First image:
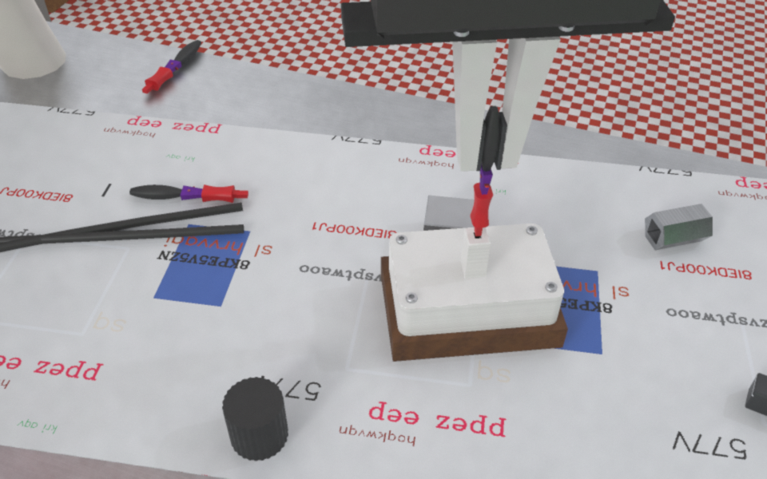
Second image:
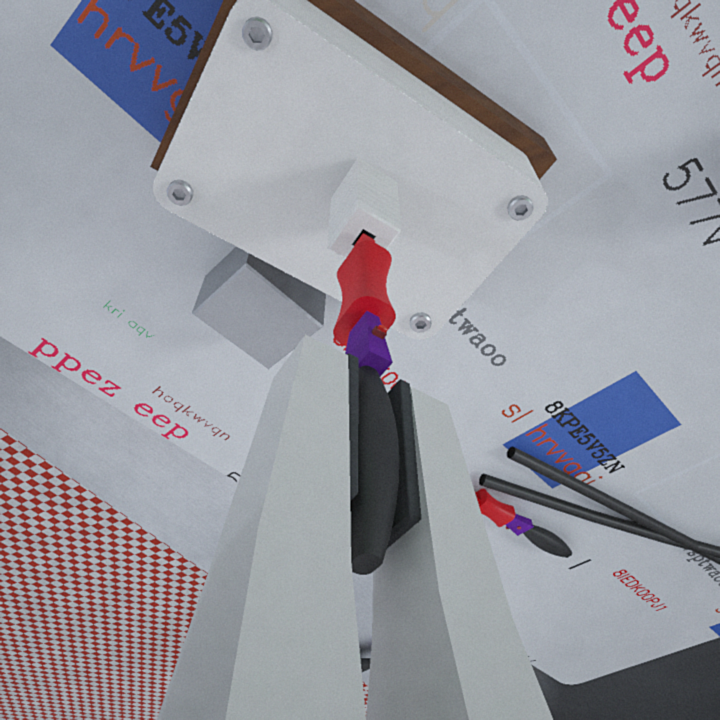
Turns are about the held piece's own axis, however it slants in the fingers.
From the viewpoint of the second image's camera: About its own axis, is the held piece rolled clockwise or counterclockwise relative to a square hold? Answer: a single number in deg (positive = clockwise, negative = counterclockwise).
0.0
